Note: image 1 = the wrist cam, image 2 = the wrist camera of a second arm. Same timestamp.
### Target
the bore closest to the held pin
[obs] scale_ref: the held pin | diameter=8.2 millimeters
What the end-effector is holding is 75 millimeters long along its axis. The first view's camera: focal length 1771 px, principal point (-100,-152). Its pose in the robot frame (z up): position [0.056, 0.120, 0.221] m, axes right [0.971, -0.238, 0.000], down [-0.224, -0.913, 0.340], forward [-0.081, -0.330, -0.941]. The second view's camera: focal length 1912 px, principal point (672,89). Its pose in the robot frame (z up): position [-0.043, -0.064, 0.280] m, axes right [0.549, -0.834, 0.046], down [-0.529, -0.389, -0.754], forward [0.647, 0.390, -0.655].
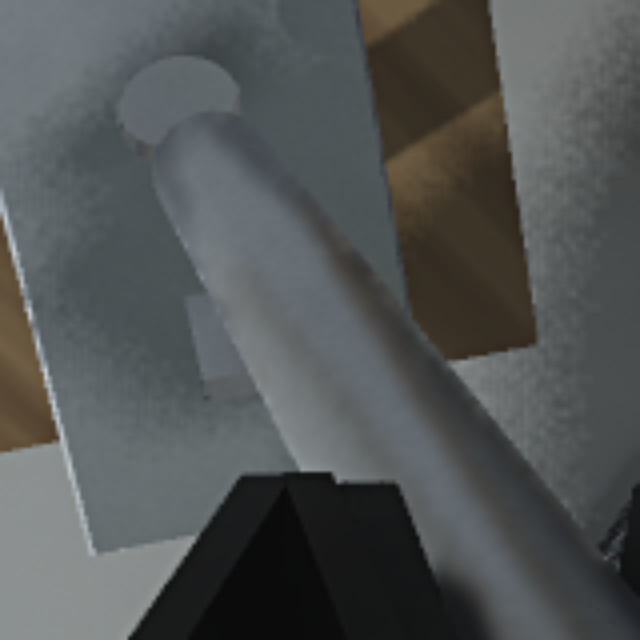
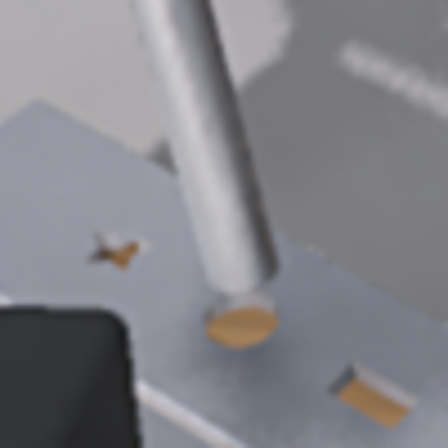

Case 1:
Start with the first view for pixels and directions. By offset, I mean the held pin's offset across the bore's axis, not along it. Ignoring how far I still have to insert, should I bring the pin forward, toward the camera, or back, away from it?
I should bring it forward.
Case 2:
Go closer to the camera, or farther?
Closer.
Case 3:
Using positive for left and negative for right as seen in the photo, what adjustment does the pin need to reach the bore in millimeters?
+0.9 mm
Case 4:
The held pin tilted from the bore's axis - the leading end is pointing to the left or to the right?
Left
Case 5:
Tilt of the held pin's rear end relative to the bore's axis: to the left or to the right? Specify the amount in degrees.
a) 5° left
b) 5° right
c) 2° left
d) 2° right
b
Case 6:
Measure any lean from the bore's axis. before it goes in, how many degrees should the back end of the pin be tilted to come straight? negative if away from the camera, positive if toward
-13°
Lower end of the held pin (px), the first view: (212,169)
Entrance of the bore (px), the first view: (180,112)
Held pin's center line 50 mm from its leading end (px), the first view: (451,533)
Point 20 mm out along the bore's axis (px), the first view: (229,271)
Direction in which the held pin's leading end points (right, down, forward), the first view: [-0.01, -0.11, 0.99]
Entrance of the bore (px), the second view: (241,318)
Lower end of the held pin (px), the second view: (245,274)
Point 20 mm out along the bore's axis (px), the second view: (222,196)
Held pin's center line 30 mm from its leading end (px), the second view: (183,49)
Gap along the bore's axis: 7.1 mm
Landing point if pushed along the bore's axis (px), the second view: (251,316)
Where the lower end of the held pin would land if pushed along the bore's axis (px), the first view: (196,117)
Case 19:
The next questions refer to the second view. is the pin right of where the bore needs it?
yes
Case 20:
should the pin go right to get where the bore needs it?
no
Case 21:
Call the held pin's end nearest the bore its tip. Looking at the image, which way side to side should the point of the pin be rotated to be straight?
Left
